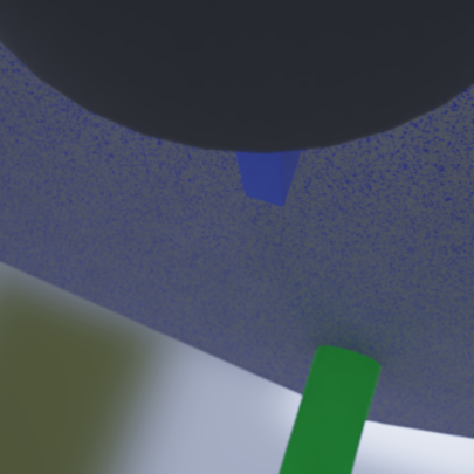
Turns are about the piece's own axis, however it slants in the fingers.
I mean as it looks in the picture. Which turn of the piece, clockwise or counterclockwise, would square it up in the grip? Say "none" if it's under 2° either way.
Counterclockwise
